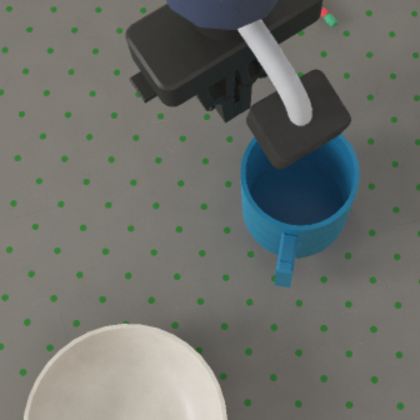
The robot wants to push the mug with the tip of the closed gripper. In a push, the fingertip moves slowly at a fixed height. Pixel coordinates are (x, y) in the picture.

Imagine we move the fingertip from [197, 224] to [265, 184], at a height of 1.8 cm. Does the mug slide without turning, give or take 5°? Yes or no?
No
